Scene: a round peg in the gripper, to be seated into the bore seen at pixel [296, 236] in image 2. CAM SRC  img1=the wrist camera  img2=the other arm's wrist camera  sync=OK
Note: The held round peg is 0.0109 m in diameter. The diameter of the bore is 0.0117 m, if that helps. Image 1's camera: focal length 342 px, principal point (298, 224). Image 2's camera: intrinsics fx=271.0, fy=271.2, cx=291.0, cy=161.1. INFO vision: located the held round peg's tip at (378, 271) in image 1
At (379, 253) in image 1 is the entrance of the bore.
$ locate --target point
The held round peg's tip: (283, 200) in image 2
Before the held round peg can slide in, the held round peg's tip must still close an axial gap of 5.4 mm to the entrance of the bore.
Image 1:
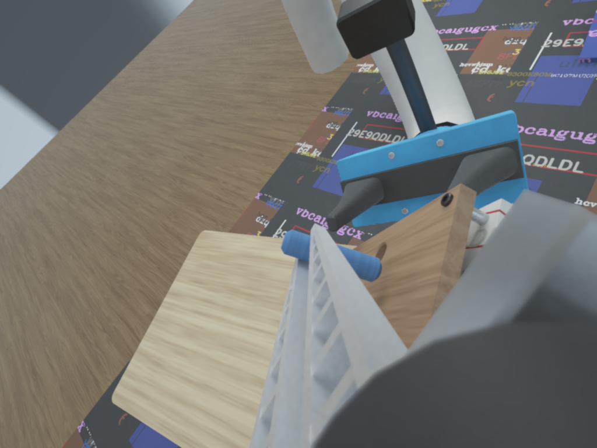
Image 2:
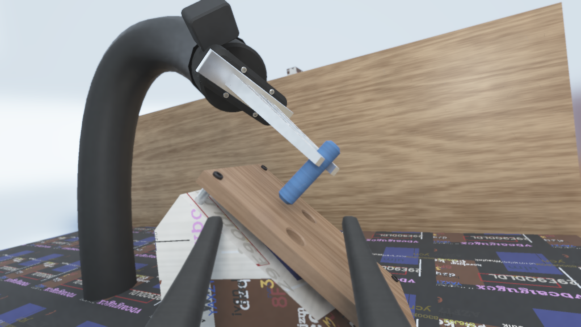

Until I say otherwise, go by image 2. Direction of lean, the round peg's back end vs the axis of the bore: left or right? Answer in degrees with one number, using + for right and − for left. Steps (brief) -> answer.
Leading end at (283, 200)
30 mm back along its center line: (318, 162)
If it were straight, that would be at (315, 159)
The difference has a component of 3.5 px right
At about 1.77 px/mm, that's 3.5 / 1.77 = 2.0 mm
Its back end leans asin(2.0 / 30) = 4° that way, so its leading end points left
Answer: 4

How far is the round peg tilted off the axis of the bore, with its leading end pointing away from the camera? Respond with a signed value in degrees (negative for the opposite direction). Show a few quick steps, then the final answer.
If it were straight, the round peg would be seen about 74° from end-on
It's seen about 81° from end-on
Its back end leans 81 - 74 = 7° farther from the camera, so its leading end points closer to the camera
Answer: -7

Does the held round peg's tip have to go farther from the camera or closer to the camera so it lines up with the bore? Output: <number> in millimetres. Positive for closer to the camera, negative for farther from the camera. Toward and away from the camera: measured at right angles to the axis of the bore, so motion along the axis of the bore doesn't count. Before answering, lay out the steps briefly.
Image 2: leading end at (283, 200), bore at (296, 236)
Image 1: leading end at (378, 271), bore at (379, 253)
Let g be the gap along the axis, d the offset away from image 2's camera, and s the offset to the right in image 2
s ≈ -17.7 mm
In image 2 it looks 10.4 mm out along the axis: 0.94 g + 0.35 d + 0.02 s = 10.4
In image 1 it looks 6.9 mm across the axis (down is positive): 0.89 d + 0.45 s = 6.9
Solving: g = 5.2 mm, d = 16.7 mm
Answer: 16.7

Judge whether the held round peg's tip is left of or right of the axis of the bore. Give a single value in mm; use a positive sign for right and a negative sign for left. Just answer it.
-17.7

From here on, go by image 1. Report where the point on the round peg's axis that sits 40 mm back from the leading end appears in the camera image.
(291, 243)

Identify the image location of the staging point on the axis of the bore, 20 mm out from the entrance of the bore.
(344, 236)

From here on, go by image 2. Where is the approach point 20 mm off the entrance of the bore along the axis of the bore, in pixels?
(320, 207)

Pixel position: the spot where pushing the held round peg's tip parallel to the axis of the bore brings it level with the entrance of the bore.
(277, 207)

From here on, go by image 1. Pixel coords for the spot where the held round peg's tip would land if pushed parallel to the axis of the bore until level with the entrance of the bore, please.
(389, 276)

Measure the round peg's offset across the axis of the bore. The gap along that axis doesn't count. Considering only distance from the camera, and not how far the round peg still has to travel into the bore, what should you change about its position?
Move it farther from the camera

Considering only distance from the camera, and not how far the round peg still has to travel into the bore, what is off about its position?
It is too close to the camera
